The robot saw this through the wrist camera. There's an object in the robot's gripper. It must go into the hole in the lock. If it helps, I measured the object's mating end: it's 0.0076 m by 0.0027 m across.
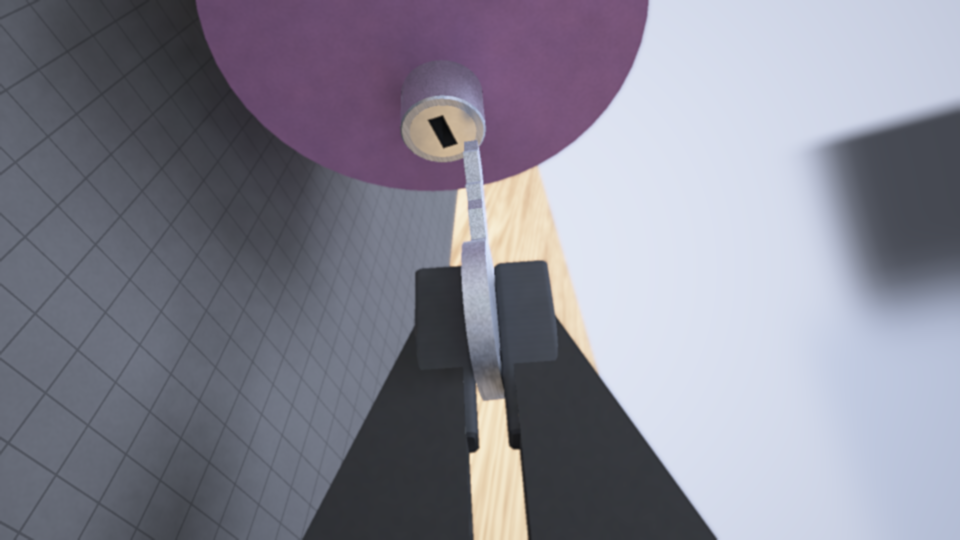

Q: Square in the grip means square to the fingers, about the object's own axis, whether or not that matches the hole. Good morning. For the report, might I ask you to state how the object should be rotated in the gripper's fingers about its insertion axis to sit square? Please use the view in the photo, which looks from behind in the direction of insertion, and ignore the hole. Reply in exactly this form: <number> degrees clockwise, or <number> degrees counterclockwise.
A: 5 degrees clockwise
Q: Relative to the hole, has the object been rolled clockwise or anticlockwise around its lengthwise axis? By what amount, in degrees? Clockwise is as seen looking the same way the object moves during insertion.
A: clockwise, 12 degrees
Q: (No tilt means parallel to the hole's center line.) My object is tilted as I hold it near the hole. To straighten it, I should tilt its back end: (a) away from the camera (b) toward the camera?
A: b
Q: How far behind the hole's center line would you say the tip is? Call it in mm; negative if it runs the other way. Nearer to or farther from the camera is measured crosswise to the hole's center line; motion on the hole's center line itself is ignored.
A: -0.5
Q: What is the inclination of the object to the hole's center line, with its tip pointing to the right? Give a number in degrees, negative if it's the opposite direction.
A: -1
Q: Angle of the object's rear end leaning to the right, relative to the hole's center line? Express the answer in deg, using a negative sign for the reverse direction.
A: 1
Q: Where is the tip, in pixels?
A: [471, 144]
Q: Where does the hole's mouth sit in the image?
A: [443, 132]
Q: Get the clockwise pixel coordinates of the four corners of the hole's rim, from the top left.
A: [427, 119], [442, 114], [458, 143], [443, 148]
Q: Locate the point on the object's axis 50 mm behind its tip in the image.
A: [490, 379]
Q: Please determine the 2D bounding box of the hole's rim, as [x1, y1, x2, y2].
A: [427, 114, 458, 148]
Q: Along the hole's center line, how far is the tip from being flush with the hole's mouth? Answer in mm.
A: 4.8 mm
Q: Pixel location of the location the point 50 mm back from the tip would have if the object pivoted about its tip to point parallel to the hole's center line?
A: [487, 374]
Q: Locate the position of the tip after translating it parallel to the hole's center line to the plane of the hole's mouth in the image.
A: [470, 128]
